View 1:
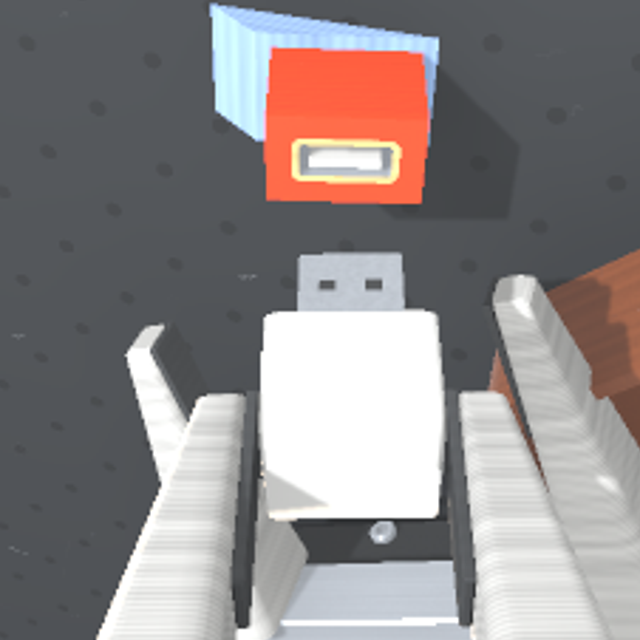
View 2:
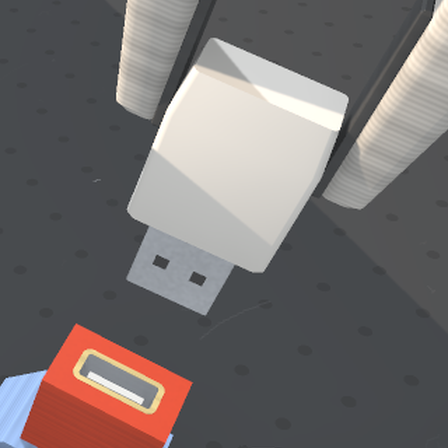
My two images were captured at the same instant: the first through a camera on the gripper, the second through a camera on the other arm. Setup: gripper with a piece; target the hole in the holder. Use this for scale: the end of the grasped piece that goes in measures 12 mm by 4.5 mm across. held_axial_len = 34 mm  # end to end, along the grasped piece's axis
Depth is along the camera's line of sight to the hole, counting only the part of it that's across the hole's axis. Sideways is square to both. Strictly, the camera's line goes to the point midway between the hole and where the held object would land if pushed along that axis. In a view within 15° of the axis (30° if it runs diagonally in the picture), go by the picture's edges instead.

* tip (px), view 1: (350, 266)
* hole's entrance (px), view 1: (345, 161)
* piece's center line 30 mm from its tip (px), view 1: (352, 465)
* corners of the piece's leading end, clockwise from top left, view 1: (299, 253), (401, 252), (400, 280), (300, 281)
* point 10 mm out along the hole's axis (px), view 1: (345, 208)
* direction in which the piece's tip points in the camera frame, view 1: [0.00, -0.68, 0.74]
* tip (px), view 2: (169, 288)
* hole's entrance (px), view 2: (119, 381)
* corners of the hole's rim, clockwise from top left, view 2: (89, 353), (159, 388), (149, 410), (77, 373)
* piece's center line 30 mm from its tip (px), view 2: (259, 110)
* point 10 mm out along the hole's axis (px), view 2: (138, 341)
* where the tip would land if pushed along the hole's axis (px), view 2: (123, 380)
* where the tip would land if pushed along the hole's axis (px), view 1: (349, 158)

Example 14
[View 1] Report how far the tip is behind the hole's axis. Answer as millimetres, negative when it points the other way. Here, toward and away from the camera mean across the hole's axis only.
-0.5

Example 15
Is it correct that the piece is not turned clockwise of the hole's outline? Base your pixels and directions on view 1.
Yes

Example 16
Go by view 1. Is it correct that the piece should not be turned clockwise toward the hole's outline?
No
